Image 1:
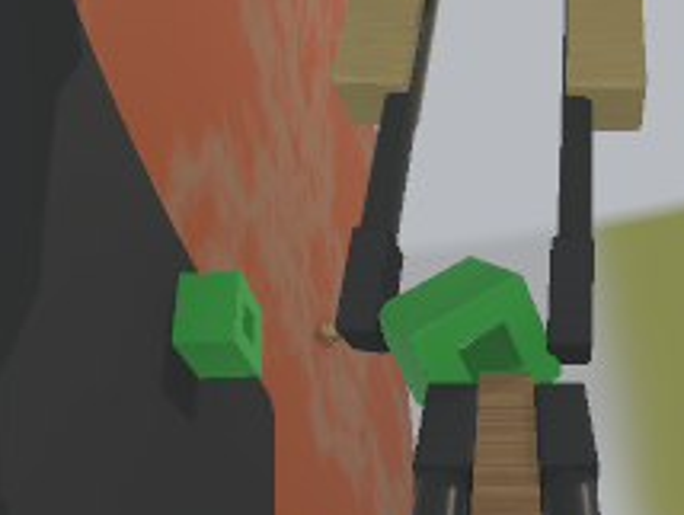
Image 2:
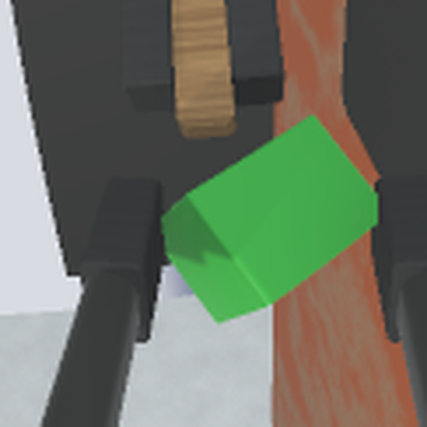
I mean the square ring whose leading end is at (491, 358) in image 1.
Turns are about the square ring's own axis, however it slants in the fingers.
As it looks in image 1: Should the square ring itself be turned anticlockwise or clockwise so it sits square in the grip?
clockwise
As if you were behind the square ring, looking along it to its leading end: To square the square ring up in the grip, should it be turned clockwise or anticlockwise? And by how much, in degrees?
25° anticlockwise
